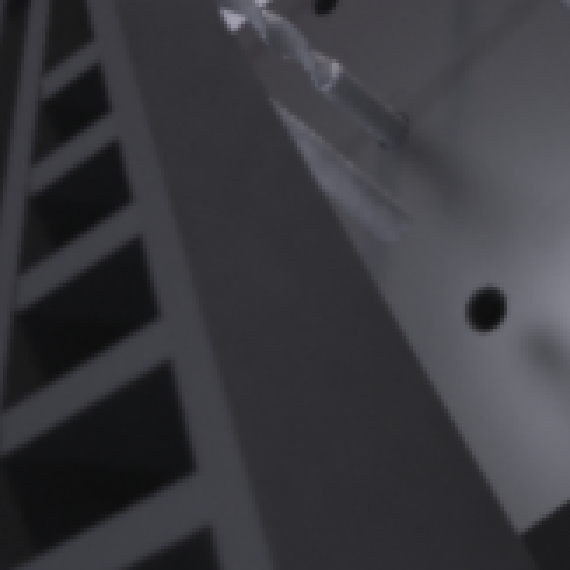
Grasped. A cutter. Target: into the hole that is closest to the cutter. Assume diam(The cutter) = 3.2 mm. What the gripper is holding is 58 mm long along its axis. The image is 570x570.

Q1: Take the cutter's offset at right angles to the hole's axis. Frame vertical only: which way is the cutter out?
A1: Toward the top
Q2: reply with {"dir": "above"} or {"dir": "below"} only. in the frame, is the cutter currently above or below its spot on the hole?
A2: {"dir": "above"}
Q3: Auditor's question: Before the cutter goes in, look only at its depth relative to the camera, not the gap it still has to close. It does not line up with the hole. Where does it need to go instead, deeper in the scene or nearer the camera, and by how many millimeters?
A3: Nearer the camera, 1.6 mm
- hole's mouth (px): [486, 309]
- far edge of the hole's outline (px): [472, 298]
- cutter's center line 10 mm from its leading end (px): [323, 167]
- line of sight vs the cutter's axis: 44°
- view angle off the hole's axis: 38°
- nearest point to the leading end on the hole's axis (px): [401, 245]
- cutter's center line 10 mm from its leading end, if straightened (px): [324, 170]
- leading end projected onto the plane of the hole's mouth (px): [480, 289]
